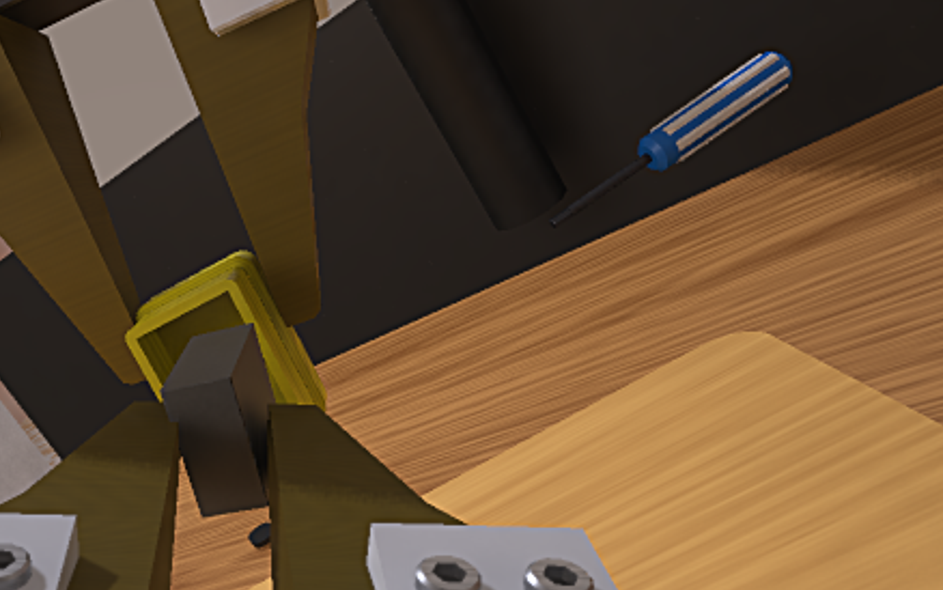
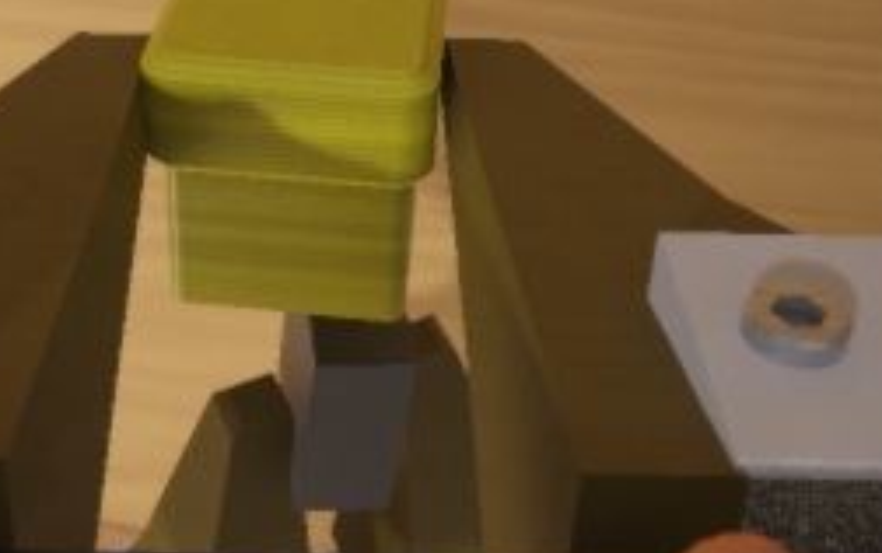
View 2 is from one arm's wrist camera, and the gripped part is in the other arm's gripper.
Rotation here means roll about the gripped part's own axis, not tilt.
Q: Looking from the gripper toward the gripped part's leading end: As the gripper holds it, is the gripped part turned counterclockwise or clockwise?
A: counterclockwise
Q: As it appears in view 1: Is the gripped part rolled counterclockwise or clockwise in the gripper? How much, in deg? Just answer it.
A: counterclockwise, 17°
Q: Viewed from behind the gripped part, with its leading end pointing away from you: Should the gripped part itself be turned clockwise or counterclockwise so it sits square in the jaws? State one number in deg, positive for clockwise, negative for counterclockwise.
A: +17
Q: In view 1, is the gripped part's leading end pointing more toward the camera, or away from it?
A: away
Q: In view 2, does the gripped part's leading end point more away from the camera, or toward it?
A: toward
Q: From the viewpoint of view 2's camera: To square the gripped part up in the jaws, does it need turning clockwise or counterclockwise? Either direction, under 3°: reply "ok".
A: counterclockwise
